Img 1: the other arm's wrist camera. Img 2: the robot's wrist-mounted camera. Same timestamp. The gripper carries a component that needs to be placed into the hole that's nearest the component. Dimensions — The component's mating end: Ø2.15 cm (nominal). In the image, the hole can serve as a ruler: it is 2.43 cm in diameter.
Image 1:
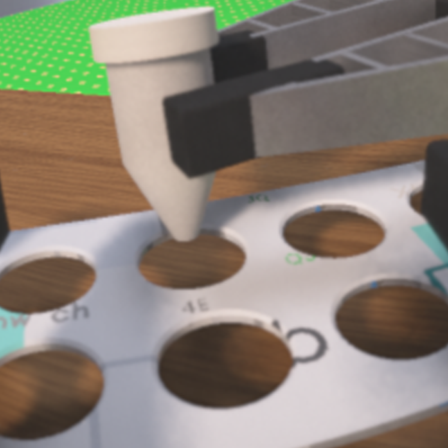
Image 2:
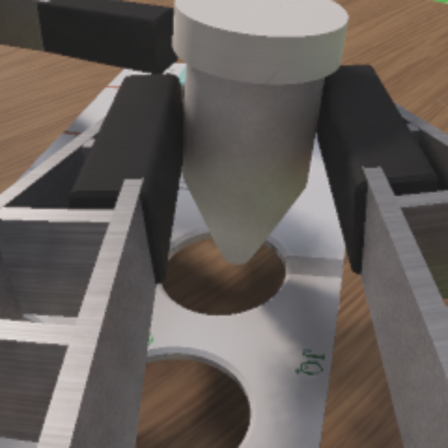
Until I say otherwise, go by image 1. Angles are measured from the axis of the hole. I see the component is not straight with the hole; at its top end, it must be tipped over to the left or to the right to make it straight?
It must be tipped to the right.

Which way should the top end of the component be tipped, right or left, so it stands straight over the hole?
It should be tipped right.

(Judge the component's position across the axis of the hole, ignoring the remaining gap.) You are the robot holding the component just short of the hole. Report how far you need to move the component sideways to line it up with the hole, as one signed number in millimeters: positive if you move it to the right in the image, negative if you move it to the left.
+1 mm

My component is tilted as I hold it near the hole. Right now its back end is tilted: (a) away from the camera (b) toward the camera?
a

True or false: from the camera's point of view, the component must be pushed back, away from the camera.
False

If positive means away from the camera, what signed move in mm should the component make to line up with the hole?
-3 mm
